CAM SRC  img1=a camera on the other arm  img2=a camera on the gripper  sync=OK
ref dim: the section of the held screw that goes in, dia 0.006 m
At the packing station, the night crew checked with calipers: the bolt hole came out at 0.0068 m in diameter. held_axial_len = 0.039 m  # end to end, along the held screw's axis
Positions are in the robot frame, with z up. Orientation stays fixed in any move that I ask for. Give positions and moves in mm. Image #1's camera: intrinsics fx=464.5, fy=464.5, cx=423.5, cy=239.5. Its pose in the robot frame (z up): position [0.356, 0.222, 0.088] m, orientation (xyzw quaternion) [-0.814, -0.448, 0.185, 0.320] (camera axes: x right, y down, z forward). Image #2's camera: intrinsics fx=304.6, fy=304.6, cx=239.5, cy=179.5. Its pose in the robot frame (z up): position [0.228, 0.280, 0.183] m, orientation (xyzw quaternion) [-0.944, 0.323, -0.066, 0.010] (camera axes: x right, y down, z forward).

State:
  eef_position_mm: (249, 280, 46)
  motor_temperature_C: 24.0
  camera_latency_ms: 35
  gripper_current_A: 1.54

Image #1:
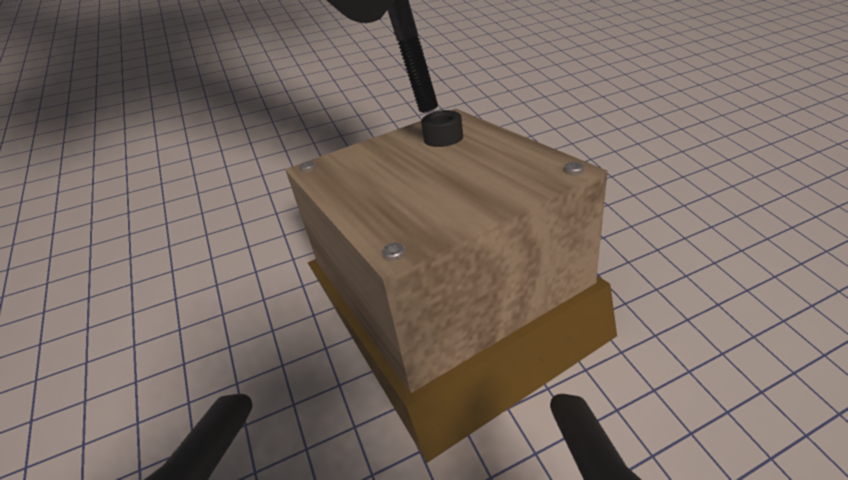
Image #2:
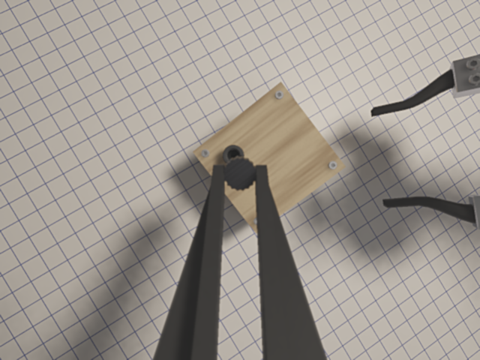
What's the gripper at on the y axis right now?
280 mm

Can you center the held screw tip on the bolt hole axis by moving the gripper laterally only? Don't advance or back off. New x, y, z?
(247, 285, 46)
